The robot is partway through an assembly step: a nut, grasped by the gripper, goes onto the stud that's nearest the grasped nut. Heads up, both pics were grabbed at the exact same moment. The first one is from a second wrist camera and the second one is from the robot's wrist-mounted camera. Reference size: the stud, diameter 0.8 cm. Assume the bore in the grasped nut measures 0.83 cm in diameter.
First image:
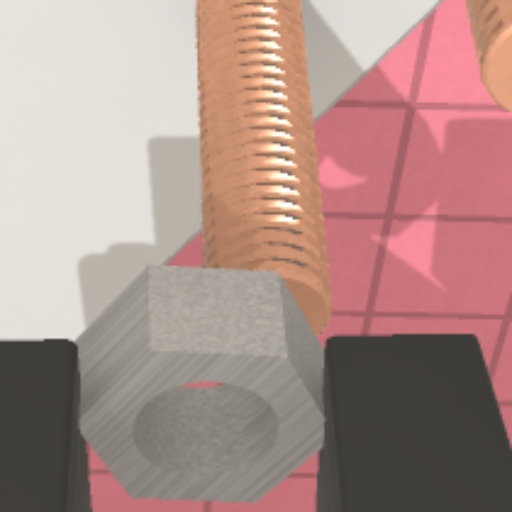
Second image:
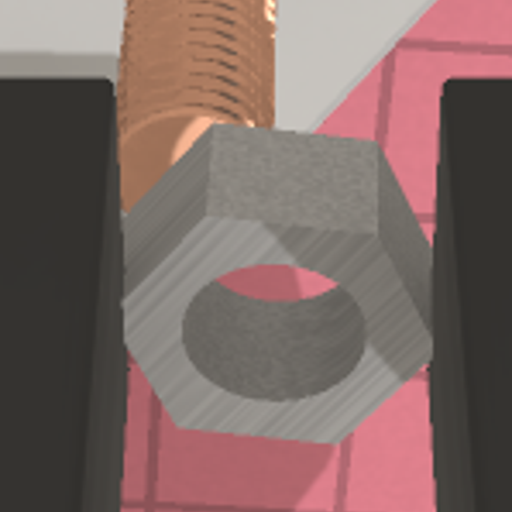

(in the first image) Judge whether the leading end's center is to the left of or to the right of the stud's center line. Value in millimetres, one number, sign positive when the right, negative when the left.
-4
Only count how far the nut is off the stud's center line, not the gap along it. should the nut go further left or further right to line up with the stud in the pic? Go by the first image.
further right
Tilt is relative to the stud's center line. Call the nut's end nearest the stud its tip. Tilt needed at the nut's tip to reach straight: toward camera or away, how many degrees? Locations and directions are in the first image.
Toward, 3°
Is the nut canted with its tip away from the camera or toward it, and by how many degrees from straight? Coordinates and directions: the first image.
Tip away from the camera, 3°
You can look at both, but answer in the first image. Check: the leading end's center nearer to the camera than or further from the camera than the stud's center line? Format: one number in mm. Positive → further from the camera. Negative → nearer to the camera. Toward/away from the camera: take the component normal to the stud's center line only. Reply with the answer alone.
-1
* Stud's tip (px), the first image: (268, 316)
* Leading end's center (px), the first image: (200, 341)
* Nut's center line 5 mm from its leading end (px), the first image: (204, 406)
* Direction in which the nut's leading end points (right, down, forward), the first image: [-0.03, -0.68, 0.73]
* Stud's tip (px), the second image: (190, 178)
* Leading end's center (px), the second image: (278, 234)
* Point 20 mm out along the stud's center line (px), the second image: (172, 466)
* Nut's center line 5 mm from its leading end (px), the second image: (275, 307)
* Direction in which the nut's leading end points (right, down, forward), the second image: [0.03, -0.63, 0.78]
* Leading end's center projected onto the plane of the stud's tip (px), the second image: (279, 198)
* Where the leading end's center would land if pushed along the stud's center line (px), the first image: (199, 305)
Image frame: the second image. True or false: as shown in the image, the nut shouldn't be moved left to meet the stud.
False
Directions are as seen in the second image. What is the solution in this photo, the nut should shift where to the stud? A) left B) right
A
